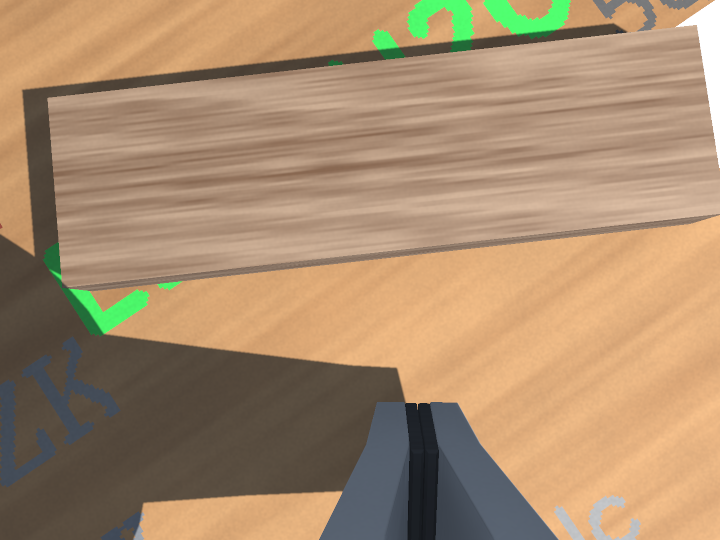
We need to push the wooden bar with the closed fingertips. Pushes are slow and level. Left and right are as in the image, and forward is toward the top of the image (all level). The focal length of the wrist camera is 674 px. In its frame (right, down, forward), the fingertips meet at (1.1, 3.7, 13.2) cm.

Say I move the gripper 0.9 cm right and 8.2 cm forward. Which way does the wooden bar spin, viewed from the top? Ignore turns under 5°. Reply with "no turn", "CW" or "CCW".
CCW

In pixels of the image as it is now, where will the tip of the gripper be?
(456, 51)

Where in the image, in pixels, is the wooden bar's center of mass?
(382, 163)

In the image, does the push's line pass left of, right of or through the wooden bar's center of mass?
Right of it
